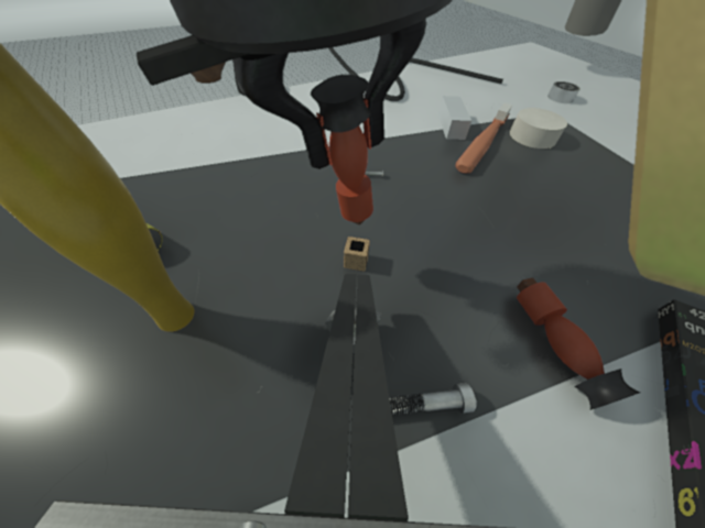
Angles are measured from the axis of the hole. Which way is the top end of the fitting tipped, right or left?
It's tipped left.

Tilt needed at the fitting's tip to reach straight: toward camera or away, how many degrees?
Toward, 4°

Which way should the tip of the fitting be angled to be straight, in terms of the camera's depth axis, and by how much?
Toward the camera, 4°

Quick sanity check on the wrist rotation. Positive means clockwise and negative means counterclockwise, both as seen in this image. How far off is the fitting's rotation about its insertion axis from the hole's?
28°

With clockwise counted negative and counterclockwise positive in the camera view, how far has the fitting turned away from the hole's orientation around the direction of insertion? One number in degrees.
-28°

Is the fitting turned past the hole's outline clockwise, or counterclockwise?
clockwise

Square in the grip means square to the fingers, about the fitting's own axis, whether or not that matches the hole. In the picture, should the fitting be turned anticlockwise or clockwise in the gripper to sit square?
clockwise

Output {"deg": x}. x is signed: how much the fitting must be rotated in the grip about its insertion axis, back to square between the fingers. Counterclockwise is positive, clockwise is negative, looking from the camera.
{"deg": -24}
